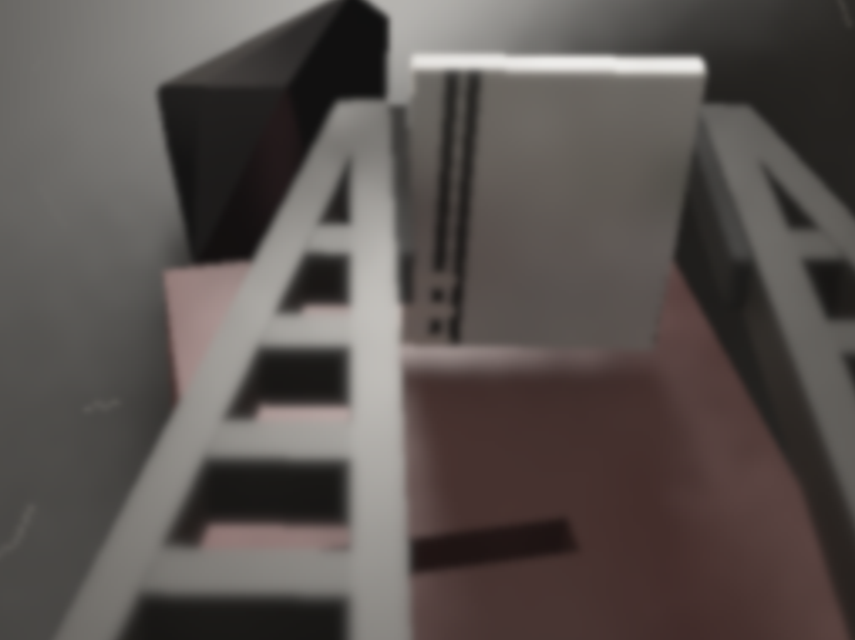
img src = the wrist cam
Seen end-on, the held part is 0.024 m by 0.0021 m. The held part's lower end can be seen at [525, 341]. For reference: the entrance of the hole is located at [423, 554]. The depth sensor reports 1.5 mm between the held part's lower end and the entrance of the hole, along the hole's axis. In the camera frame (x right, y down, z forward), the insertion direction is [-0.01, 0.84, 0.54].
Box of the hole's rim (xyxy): [264, 516, 581, 594]
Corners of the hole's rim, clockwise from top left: [264, 556], [567, 516], [581, 552], [271, 594]
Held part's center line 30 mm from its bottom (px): [555, 82]
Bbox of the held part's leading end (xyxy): [398, 331, 654, 351]
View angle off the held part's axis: 45°
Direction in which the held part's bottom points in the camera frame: [-0.01, 0.81, 0.58]
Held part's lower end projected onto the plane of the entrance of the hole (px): [524, 352]
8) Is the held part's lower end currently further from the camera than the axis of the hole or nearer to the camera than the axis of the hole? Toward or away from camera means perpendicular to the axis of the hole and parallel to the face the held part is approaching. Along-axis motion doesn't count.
Further
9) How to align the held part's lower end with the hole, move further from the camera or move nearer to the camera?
Nearer
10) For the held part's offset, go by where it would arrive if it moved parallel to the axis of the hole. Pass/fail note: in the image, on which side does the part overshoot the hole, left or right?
Right
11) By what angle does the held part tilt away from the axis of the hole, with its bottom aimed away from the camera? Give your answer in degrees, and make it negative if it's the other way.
3
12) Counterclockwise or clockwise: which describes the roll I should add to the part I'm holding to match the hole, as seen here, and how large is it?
Counterclockwise, 11°.
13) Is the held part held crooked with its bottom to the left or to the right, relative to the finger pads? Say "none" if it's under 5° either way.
none
